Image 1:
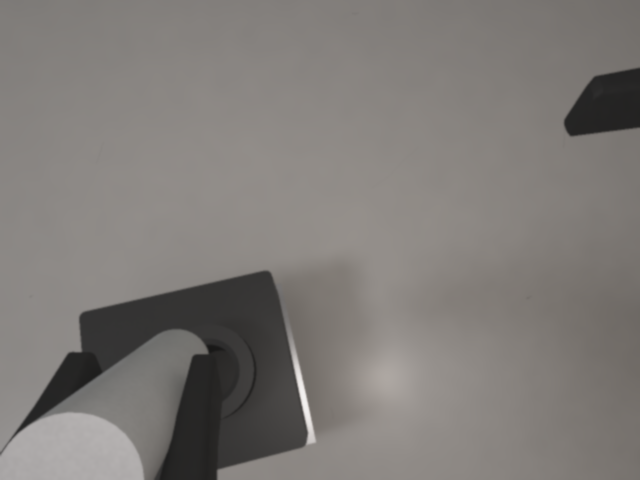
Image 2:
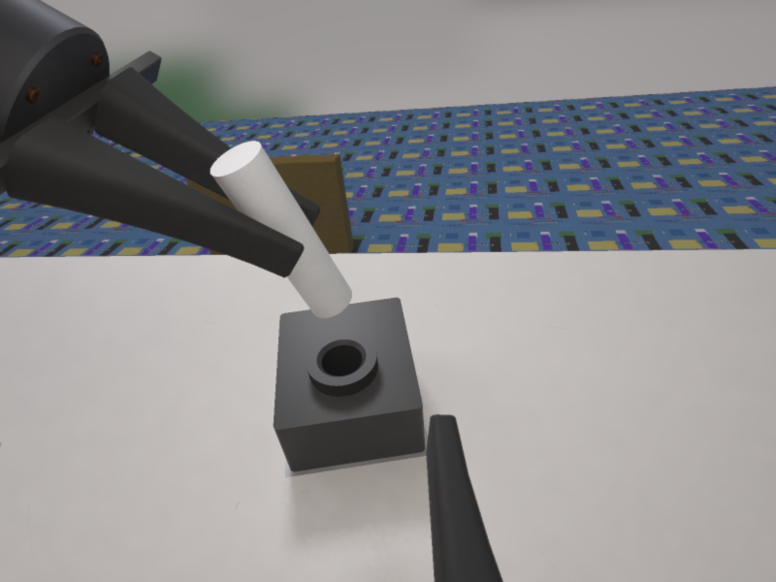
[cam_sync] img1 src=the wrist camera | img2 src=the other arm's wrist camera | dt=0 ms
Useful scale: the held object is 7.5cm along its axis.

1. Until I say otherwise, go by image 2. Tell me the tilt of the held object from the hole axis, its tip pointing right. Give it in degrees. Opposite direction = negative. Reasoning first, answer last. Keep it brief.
Tip at (332, 300)
50 mm back along its center line: (273, 213)
If it were straight, that would be at (311, 201)
The difference has a component of 40.3 px left
At about 2.72 px/mm, that's 40.3 / 2.72 = 14.8 mm
Its tail end leans asin(14.8 / 50) = 17° that way, so its tip points right
Answer: 17
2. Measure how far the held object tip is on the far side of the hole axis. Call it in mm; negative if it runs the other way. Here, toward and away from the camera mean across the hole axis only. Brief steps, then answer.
Image 2: tip at (332, 300), hole at (341, 357)
Image 1: tip at (175, 363), hole at (206, 372)
Let g be the gap along the axis, d the offset away from image 2's camera, and s the offset to the right in image 2
s ≈ 1.1 mm
In image 2 it looks 24.9 mm out along the axis: 0.68 g + 0.74 d = 24.9
In image 1 it looks 9.3 mm out along the axis: 0.22 g + 0.83 d + 0.52 s = 9.3
Solving: g = 35.4 mm, d = 1.1 mm
Answer: 1.1
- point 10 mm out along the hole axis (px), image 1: (200, 370)
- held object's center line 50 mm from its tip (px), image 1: (123, 422)
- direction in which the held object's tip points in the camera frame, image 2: [0.36, 0.66, 0.66]
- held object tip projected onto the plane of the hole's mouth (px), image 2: (343, 355)
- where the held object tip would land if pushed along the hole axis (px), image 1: (202, 369)
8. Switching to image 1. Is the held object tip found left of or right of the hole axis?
left
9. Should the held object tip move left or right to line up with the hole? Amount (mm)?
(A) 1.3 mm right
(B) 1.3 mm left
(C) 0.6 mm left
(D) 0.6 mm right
A
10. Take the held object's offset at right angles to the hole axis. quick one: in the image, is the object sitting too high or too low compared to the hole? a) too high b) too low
a
